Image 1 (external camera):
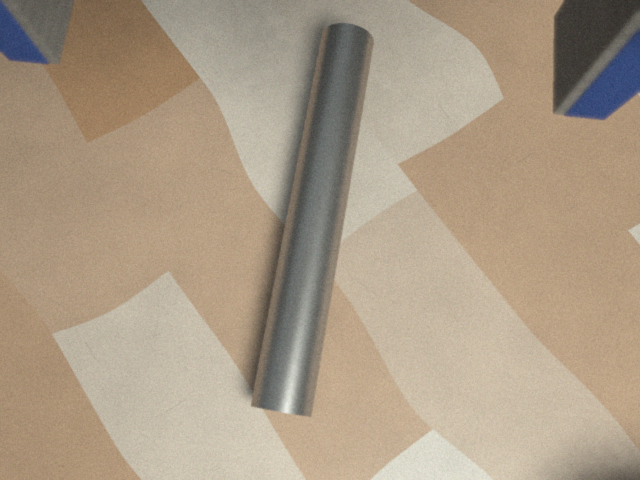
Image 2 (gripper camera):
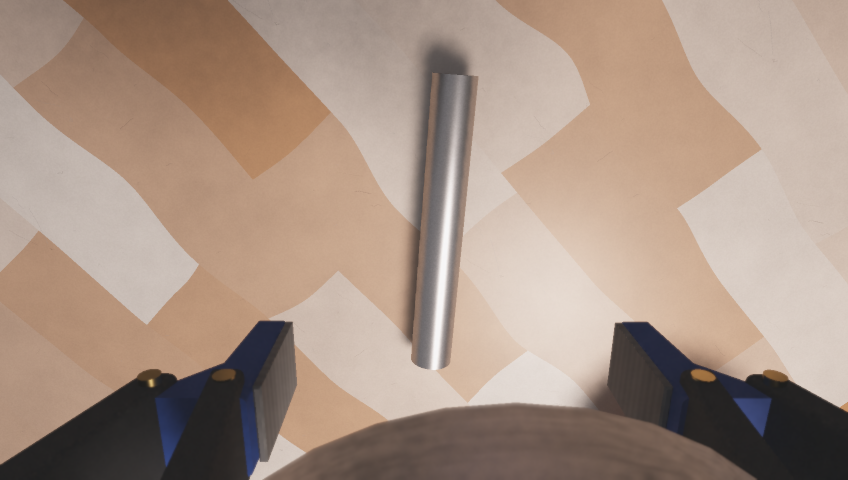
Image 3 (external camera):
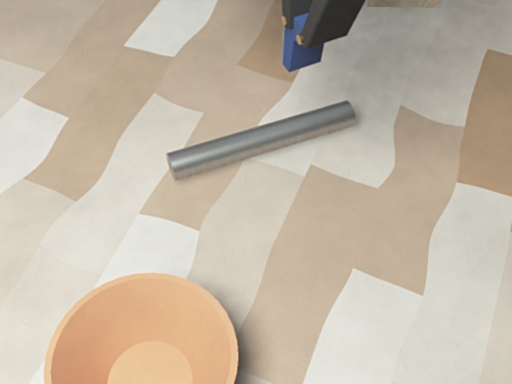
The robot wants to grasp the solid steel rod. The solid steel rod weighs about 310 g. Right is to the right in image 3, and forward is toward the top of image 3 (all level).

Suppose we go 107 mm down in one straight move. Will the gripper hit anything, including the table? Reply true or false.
false
